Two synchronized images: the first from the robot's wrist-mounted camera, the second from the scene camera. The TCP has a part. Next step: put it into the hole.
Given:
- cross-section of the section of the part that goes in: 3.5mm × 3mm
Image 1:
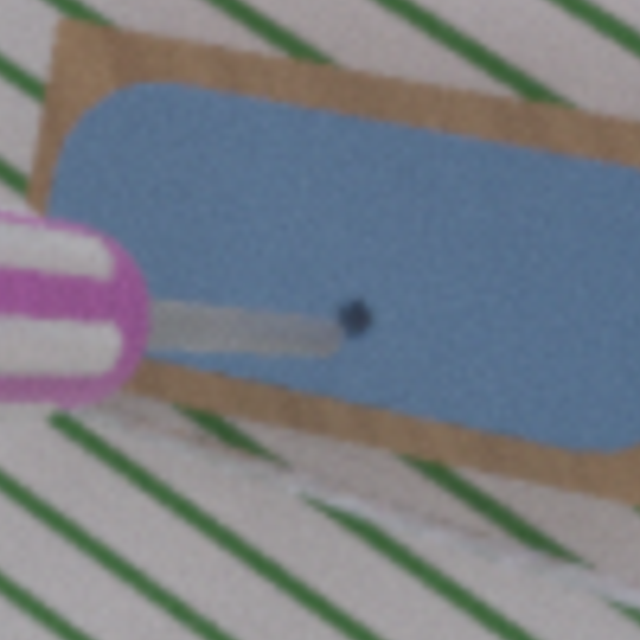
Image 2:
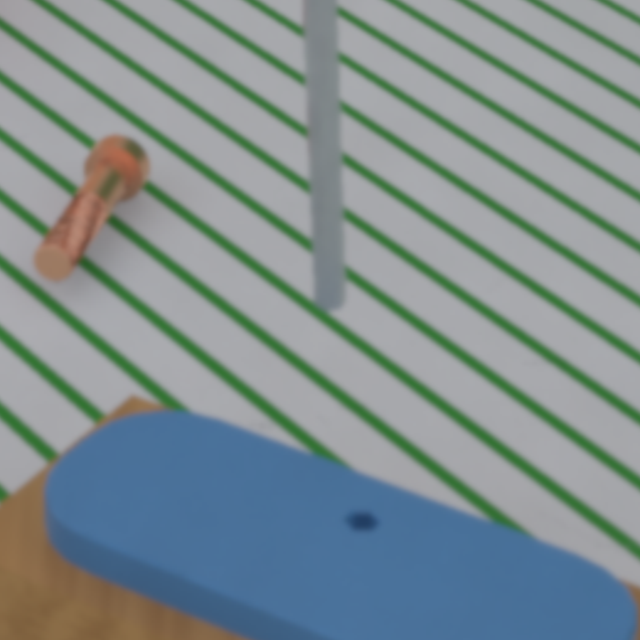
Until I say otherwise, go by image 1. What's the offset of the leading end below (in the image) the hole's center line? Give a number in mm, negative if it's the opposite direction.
1.5
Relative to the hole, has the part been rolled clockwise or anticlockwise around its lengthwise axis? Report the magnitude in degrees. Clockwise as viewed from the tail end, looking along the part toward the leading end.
Can't tell exactly from this view: somewhere between 5° anticlockwise and 36° anticlockwise. I'd look again from closer, or from another side.
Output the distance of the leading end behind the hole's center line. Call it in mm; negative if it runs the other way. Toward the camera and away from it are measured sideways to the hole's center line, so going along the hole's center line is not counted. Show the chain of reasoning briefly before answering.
Image 1: leading end at [327, 337], hole at [353, 319]
Image 2: leading end at [330, 304], hole at [363, 520]
Let g be the gap along the axis, d the offset away from image 1's camera, and s the offset downward in image 1
s ≈ 1.5 mm
In image 1 it looks 2.4 mm out along the axis: 0.28 g + 0.96 d - 0.01 s = 2.4
In image 2 it looks 23.2 mm out along the axis: 0.8 g - 0.13 d + 0.58 s = 23.2
Solving: g = 27.0 mm, d = -5.4 mm
So: -5.4
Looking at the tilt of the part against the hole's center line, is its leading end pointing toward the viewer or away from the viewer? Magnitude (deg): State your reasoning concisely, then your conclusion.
If it were straight, the part would be seen about 17° from end-on
It's seen about 14° from end-on
Its tail end leans 17 - 14 = 3° toward the viewer, so its leading end points away from the viewer
So: 3° away
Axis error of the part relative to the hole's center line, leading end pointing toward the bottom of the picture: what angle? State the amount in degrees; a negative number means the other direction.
2
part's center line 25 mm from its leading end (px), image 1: [254, 331]
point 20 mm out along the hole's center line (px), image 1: [293, 323]
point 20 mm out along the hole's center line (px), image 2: [371, 373]
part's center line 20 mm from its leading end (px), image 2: [324, 144]
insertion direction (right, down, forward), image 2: [-0.01, 0.80, 0.60]
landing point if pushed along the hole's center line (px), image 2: [321, 503]
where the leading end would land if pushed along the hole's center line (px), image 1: [406, 330]
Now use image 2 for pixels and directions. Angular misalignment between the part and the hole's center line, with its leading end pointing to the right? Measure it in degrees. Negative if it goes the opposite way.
4
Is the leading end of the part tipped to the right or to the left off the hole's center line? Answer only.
right
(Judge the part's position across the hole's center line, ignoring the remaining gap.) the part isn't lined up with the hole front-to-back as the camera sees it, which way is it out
back, away from the camera
